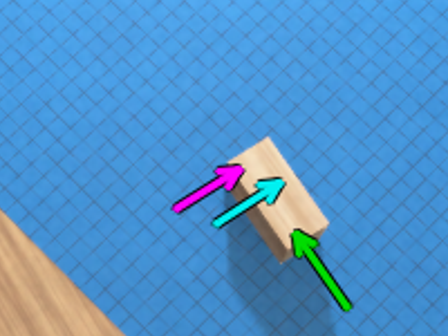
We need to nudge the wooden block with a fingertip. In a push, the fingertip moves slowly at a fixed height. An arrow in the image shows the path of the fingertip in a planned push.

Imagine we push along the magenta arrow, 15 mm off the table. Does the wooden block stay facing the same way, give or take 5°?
No.
